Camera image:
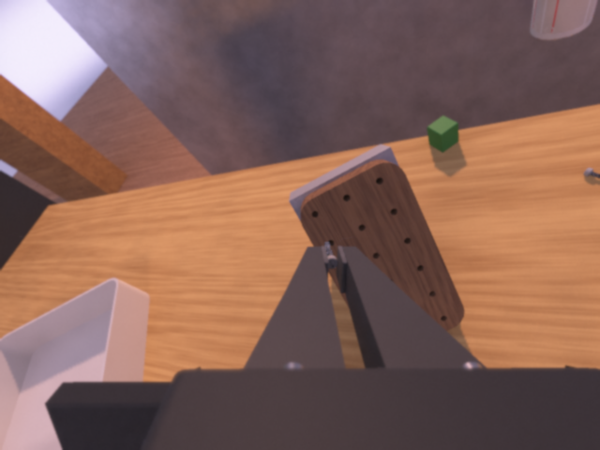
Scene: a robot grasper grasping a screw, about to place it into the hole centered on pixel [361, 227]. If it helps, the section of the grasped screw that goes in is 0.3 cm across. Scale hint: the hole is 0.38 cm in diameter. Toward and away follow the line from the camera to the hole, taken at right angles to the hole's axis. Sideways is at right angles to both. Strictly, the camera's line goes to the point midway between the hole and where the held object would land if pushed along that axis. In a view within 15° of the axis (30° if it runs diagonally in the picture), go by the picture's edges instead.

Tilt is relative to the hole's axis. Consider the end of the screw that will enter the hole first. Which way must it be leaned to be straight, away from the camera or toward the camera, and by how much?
Away from the camera, 3°
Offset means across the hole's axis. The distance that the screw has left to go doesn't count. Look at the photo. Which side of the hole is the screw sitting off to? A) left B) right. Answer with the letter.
A
